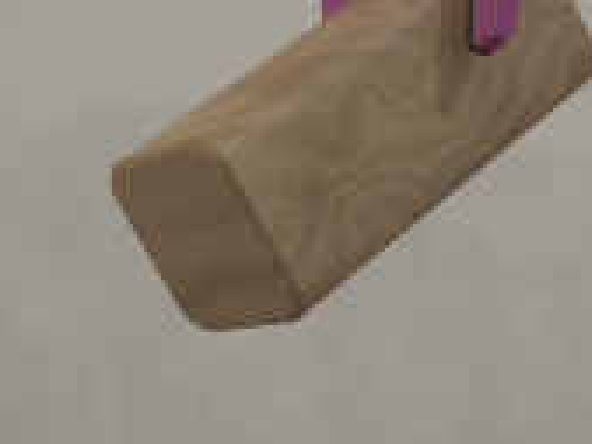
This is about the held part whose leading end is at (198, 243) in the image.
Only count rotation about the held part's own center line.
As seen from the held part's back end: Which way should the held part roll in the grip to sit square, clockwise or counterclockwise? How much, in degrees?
Clockwise, 10.8 deg

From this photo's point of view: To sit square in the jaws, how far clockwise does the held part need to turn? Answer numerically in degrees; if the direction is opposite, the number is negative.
-10.8

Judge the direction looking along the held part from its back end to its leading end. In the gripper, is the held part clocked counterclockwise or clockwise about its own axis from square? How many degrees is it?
Counterclockwise, 10.8 deg

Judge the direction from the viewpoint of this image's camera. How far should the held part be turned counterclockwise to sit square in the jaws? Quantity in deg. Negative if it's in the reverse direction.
10.8
